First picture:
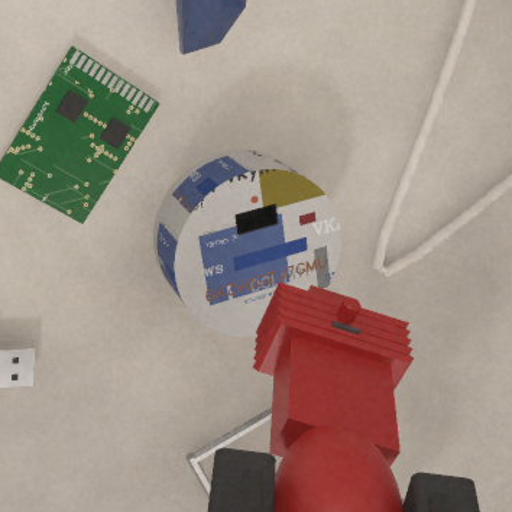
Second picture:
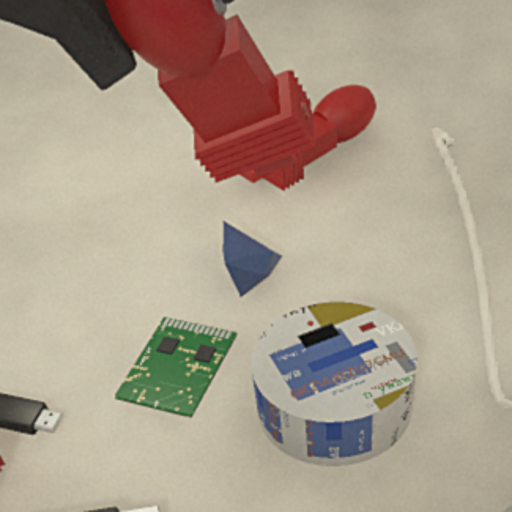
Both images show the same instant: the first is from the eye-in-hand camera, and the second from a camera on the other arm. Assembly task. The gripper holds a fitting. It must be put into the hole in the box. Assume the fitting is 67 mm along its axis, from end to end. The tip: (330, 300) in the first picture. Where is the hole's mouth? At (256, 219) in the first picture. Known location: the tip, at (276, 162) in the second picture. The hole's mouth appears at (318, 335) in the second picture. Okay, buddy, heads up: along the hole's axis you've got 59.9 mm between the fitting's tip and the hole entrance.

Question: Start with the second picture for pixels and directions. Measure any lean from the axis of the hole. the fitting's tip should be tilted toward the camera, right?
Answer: yes

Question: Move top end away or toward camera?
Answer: away

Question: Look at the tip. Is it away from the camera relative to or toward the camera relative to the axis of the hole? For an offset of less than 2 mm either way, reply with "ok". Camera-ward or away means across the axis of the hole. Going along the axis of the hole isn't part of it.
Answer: ok

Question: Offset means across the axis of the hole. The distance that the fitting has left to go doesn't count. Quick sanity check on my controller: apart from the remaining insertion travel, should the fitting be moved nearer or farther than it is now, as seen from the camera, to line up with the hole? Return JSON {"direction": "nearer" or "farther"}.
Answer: {"direction": "nearer"}

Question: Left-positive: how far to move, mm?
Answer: -8.8 mm

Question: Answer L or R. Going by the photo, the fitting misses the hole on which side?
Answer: L

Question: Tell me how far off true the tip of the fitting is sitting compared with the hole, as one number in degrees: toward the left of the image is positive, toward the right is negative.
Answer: -20°

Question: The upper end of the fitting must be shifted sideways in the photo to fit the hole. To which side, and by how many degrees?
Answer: Right, 20°

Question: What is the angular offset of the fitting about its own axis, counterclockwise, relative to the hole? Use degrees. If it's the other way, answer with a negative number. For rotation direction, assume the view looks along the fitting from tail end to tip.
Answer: -25

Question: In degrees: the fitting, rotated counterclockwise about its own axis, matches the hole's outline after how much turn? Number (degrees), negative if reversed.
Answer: 25
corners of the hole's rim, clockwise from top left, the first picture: (235, 215), (275, 204), (277, 223), (238, 234)
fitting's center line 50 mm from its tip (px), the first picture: (334, 493)
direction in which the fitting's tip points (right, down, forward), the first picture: [0.13, -0.57, 0.81]
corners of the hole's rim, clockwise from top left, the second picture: (298, 336), (331, 323), (339, 334), (305, 347)
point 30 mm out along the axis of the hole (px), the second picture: (315, 257)
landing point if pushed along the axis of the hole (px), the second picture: (290, 334)
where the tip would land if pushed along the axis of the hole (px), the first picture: (228, 210)

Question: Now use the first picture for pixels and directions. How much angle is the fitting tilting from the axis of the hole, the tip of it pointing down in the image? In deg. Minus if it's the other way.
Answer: -13

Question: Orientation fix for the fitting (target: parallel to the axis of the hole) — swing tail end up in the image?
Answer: yes
